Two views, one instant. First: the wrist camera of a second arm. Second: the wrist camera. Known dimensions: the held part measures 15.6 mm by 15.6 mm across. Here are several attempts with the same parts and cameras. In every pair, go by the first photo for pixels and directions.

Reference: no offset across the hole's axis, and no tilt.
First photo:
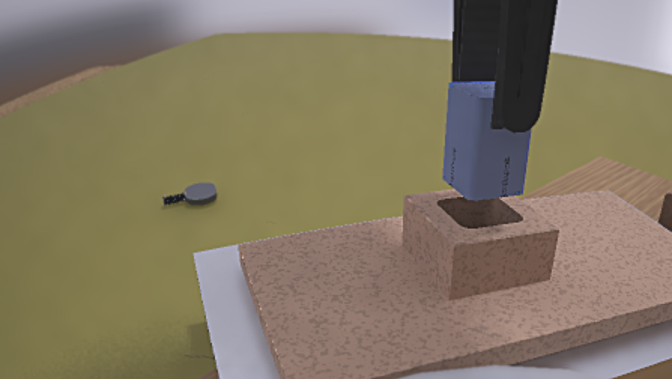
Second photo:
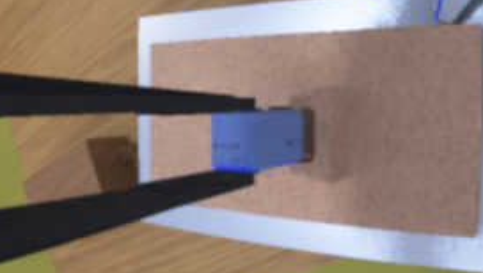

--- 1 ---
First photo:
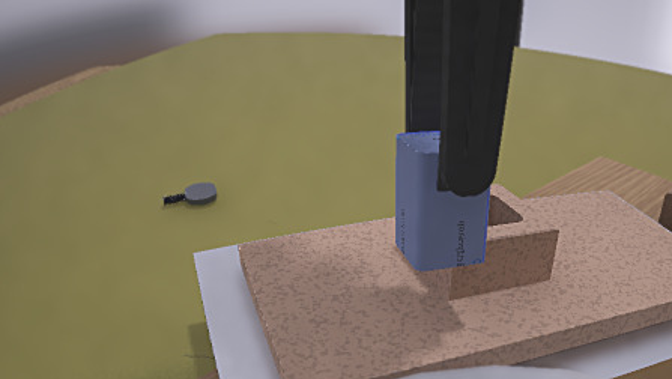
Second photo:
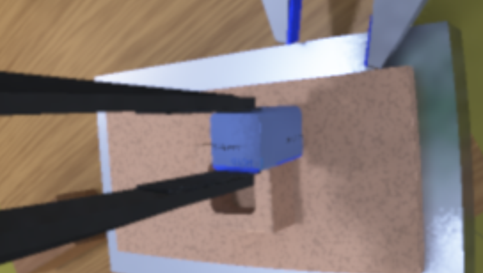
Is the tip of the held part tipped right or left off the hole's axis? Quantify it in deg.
2° right
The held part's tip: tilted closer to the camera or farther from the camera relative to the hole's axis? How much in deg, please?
3° closer
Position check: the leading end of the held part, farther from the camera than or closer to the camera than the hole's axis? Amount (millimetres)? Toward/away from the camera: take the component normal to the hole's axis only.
25 mm closer
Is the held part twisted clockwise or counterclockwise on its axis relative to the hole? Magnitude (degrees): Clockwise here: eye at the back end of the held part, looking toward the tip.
4° clockwise
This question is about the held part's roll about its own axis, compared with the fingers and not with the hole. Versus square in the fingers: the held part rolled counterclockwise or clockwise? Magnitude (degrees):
1° counterclockwise
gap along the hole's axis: 1 mm

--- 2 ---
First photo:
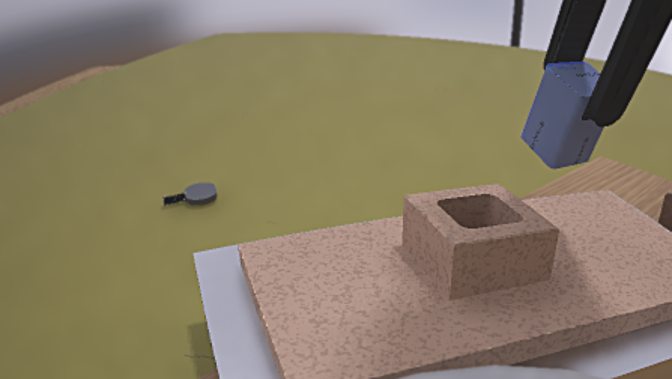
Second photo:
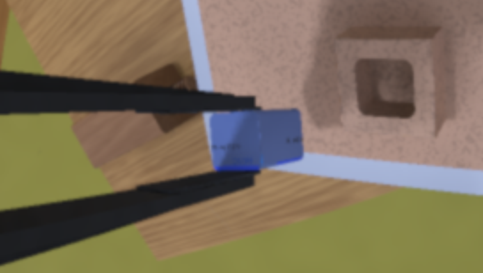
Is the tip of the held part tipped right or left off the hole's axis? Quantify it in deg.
11° left
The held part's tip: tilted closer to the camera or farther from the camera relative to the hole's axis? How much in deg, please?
17° farther
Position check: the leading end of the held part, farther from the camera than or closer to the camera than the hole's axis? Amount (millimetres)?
28 mm farther
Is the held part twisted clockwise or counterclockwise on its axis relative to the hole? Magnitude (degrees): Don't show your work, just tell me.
8° counterclockwise
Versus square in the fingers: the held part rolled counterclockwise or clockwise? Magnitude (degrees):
5° counterclockwise
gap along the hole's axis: 10 mm

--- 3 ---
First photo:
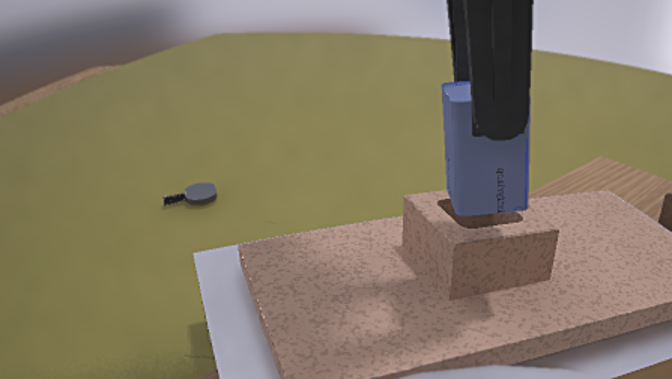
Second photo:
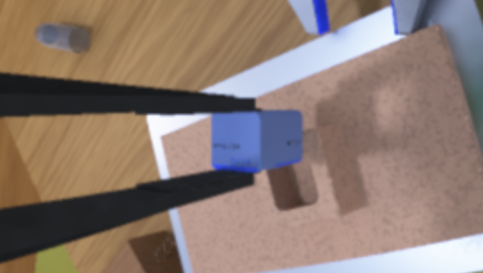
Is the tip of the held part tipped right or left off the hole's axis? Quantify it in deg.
6° right
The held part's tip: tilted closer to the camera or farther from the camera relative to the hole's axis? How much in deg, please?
3° farther
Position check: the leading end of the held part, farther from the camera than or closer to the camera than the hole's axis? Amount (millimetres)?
16 mm closer
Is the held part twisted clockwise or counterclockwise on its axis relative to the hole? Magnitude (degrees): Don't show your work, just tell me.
18° clockwise
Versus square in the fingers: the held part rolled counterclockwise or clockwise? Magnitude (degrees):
0°
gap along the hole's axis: 10 mm

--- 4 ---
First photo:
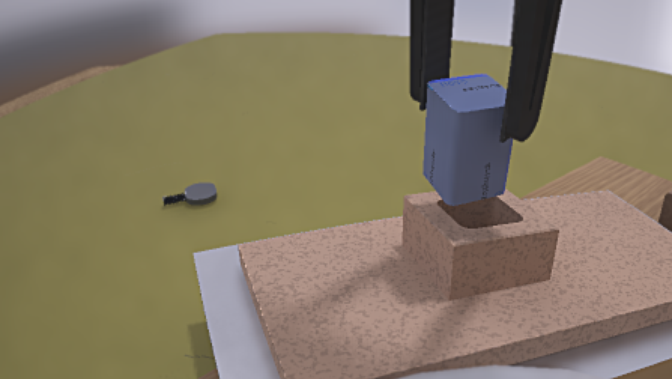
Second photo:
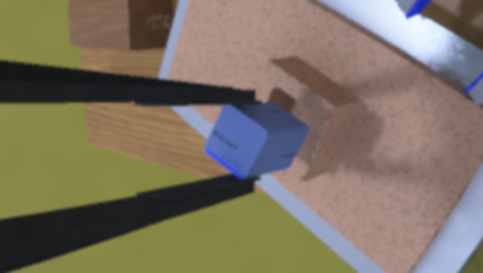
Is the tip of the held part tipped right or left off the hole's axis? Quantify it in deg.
1° left
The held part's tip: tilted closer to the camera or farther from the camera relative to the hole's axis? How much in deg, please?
13° farther
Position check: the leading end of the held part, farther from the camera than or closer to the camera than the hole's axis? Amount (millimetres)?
3 mm closer
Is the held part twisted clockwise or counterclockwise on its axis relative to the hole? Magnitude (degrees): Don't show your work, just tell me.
1° counterclockwise
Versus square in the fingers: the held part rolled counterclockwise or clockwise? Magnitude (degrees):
30° clockwise
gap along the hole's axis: 8 mm
